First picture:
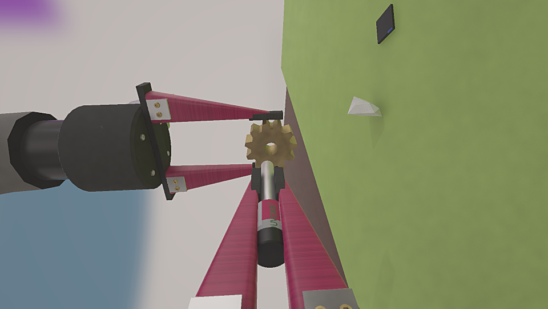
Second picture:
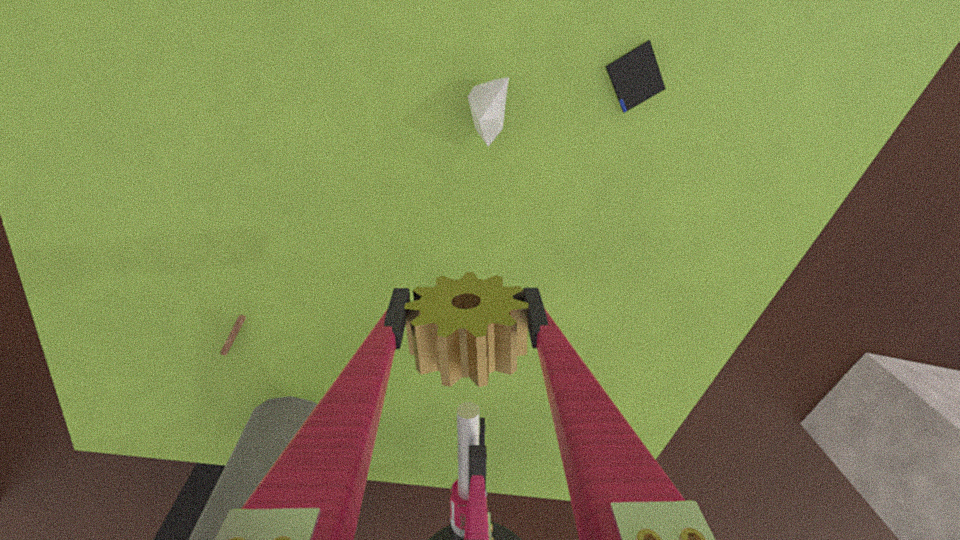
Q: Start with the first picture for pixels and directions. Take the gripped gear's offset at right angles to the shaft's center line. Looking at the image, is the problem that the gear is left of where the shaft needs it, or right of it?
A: It's right of it.
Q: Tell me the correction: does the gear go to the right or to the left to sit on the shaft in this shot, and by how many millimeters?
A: To the left, 4.0 millimeters
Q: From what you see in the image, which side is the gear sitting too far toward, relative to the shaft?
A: The right
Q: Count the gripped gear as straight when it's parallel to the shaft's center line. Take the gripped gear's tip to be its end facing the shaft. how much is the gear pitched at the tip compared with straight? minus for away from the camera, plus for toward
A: +2.6°
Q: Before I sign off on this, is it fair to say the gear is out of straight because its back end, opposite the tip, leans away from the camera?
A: Yes
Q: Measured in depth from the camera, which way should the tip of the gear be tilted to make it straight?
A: Away from the camera
